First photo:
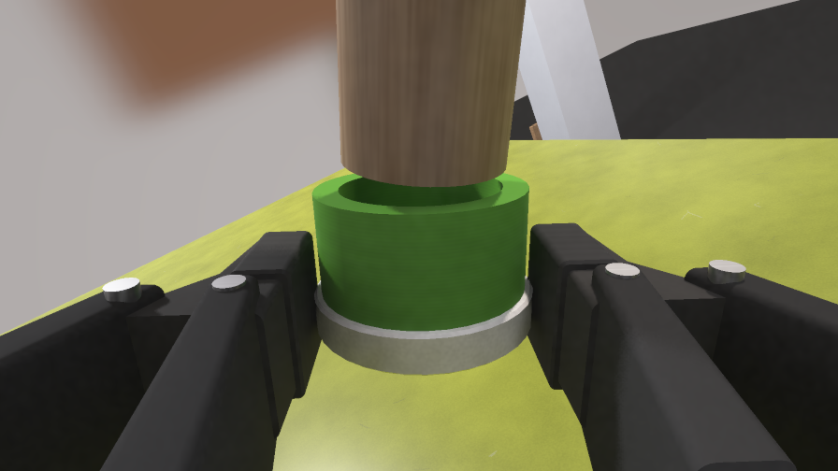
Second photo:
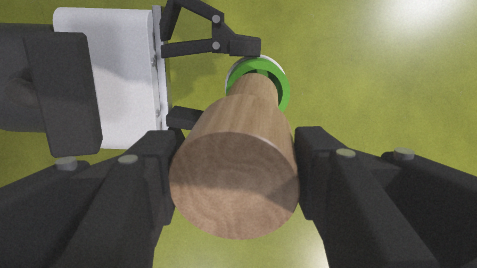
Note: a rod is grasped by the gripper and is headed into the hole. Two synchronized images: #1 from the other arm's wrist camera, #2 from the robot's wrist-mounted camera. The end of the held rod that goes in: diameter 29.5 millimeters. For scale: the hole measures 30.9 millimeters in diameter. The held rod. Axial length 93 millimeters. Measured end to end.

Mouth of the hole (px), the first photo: (420, 185)
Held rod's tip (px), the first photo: (423, 159)
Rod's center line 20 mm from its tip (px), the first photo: (428, 39)
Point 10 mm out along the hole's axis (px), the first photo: (418, 131)
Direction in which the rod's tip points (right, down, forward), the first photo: [-0.04, 0.91, 0.42]
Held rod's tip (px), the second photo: (253, 97)
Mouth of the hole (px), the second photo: (257, 94)
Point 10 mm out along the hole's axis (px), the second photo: (259, 98)
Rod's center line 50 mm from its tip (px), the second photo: (245, 131)
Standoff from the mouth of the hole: 5.4 mm
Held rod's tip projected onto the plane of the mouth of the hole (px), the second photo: (252, 95)
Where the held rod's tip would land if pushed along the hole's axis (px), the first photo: (424, 189)
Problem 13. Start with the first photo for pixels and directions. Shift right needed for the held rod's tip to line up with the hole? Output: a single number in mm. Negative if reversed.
-0.7
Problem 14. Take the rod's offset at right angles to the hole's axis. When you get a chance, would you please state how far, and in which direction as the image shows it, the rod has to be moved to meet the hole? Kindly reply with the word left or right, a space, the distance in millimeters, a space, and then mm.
left 0.7 mm
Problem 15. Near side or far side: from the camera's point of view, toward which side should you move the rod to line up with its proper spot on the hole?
Far side
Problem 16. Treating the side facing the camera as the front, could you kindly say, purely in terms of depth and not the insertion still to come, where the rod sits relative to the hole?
In front of it
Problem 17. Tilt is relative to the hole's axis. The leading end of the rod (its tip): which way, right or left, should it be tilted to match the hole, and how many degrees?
Right, 4°
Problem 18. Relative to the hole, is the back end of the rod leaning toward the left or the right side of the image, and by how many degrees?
Toward the right side, 4 degrees
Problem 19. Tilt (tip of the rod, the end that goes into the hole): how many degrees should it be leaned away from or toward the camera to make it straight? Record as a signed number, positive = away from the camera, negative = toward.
-7°
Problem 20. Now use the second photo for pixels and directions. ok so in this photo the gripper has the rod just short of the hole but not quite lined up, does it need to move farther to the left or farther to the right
farther to the right
